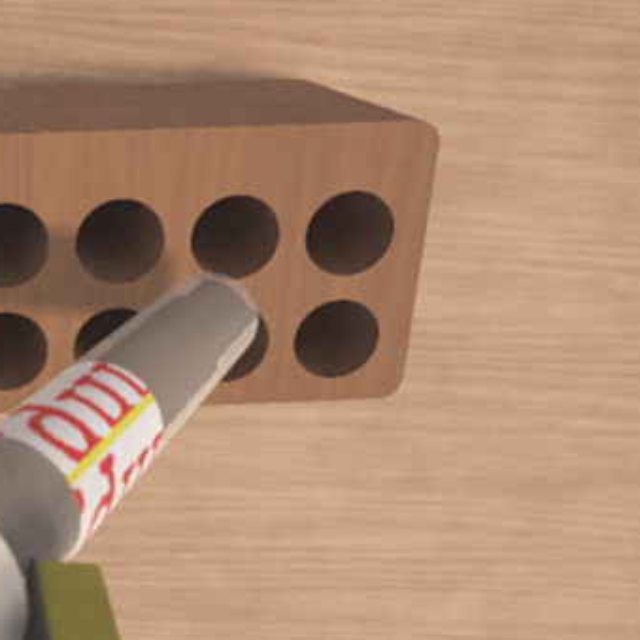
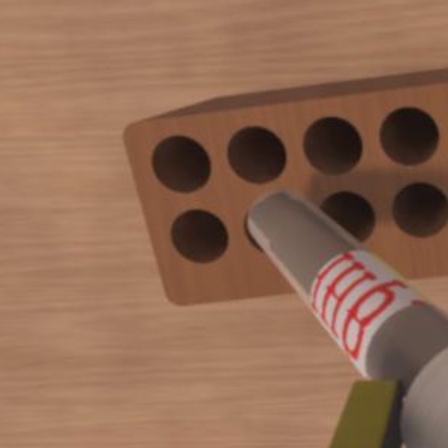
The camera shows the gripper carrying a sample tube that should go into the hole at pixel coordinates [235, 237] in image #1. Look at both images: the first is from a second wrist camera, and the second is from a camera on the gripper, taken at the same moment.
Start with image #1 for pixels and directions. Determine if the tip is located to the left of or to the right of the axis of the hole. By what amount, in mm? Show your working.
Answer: Tip at [211, 315], hole at [235, 237]
Gap along the axis ≈ 20.7 mm
Pushed straight in, it lands at [184, 280]
Its miss has a component of 46.5 px left
Scale that way ≈ 4.45 px/mm
Offset = 46.5 / 4.45 = 10.4 mm
=> left, 10.4 mm
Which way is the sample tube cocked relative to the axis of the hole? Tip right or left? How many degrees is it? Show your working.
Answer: Tip at [211, 315]
50 mm back along its center line: [126, 397]
If it were straight, that would be at [308, 436]
The difference has a component of 169.0 px left
At about 6.32 px/mm, that's 169.0 / 6.32 = 26.7 mm
Its back end leans asin(26.7 / 50) = 32° that way, so its tip points right
=> right, 32 degrees
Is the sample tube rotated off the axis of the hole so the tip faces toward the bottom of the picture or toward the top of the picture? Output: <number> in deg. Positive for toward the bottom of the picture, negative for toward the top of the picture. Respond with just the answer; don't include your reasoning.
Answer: 4
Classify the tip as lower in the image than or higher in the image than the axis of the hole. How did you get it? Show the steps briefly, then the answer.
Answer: Tip at [211, 315], hole at [235, 237]
Gap along the axis ≈ 20.7 mm
Pushed straight in, it lands at [184, 280]
Its miss has a component of 42.7 px toward the bottom of the picture
Scale that way ≈ 4.26 px/mm
Offset = 42.7 / 4.26 = 10.0 mm
=> lower
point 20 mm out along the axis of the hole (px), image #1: [267, 267]
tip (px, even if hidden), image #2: [278, 216]
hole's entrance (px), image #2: [272, 227]
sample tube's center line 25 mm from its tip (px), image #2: [303, 241]
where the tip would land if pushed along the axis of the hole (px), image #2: [298, 197]
